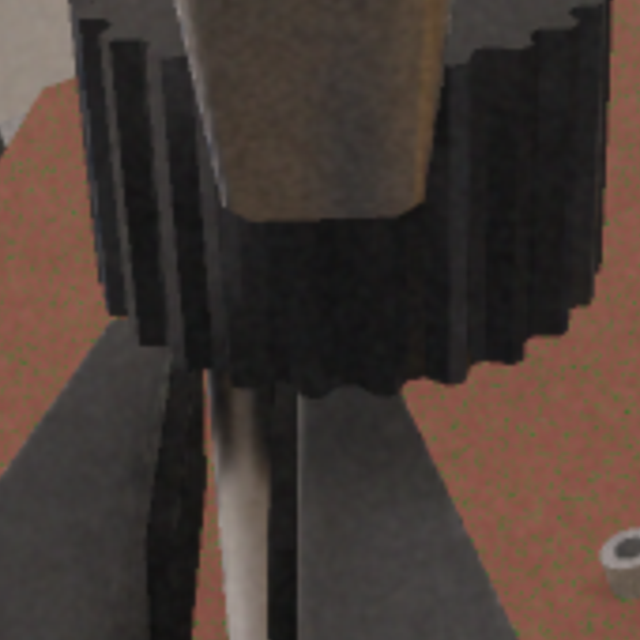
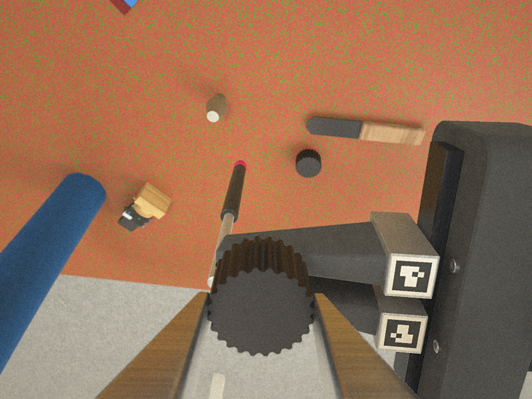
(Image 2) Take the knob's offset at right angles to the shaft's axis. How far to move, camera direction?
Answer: 11.4 mm away from the camera.

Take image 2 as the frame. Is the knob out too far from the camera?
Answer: No

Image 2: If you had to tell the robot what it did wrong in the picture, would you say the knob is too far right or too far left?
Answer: I'd say it's too far right.
